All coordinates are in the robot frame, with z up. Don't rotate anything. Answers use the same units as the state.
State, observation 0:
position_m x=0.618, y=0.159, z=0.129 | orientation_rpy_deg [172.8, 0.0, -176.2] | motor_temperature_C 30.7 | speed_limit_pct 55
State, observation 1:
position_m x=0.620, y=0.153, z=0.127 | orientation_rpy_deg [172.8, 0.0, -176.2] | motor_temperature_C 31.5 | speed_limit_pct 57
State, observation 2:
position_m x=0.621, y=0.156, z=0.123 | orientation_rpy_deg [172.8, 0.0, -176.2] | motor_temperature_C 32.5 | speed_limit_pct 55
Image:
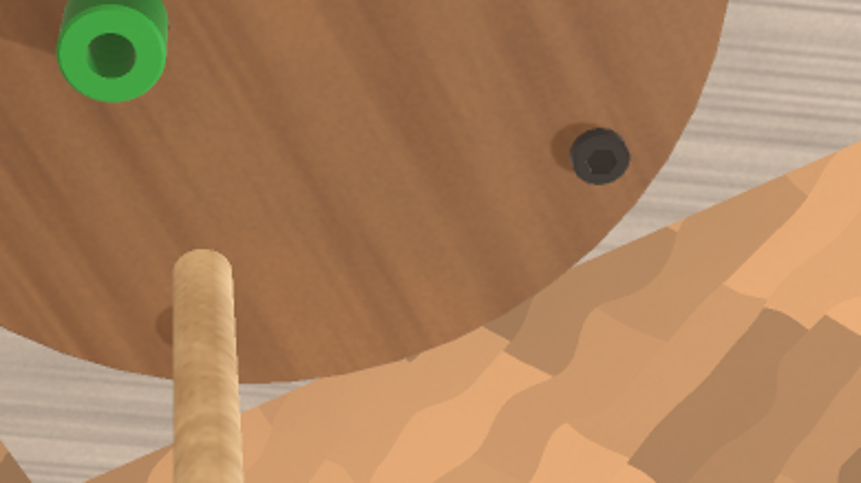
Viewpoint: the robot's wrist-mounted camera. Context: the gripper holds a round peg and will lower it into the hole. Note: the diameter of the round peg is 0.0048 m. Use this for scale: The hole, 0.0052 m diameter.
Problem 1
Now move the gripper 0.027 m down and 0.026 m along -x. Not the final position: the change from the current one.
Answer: x=-0.026, y=0.000, z=-0.027

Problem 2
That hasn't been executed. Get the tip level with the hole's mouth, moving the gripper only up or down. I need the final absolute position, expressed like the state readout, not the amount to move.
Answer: x=0.621, y=0.156, z=0.087

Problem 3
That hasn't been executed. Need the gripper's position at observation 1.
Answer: x=0.620, y=0.153, z=0.127

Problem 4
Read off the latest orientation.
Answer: [172.8, 0.0, -176.2]
